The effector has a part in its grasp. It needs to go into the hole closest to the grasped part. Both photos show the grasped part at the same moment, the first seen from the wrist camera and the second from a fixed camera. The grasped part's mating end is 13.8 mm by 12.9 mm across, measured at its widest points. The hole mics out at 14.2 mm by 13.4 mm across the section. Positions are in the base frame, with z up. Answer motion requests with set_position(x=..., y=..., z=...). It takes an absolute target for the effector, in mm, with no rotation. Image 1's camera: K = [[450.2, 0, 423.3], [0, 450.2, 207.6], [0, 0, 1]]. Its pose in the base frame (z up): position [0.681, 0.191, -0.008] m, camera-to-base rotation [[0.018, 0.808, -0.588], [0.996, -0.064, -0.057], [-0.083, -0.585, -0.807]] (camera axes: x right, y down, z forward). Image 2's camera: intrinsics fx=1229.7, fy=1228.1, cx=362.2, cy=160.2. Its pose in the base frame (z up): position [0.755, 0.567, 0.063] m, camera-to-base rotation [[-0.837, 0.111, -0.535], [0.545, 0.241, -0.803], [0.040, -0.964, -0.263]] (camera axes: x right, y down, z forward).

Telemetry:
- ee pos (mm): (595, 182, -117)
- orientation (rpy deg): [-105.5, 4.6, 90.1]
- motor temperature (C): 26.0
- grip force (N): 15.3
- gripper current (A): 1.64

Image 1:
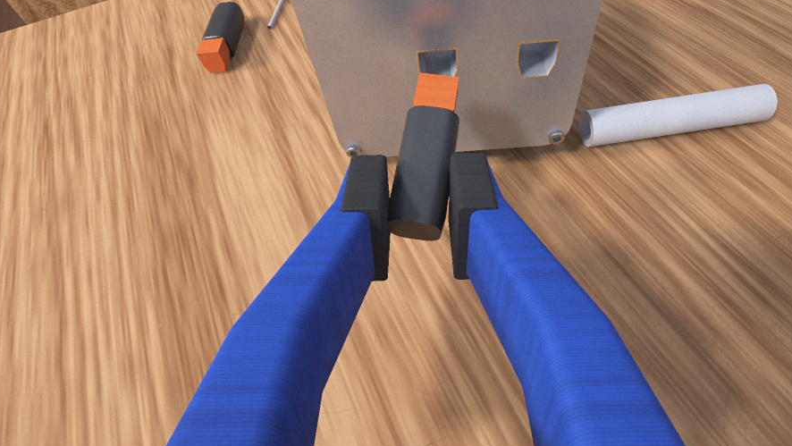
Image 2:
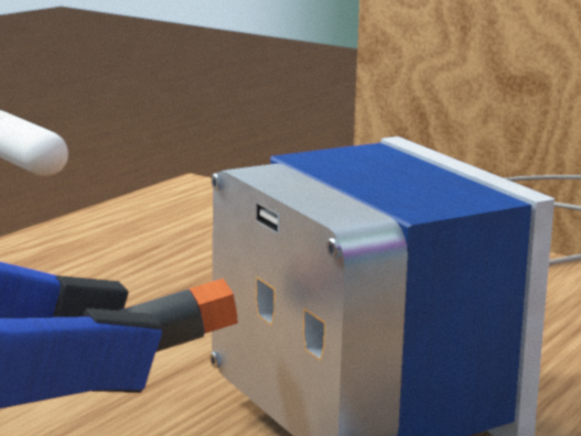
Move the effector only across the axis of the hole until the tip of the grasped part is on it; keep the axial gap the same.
set_position(x=595, y=182, z=-120)
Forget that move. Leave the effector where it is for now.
set_position(x=595, y=182, z=-117)
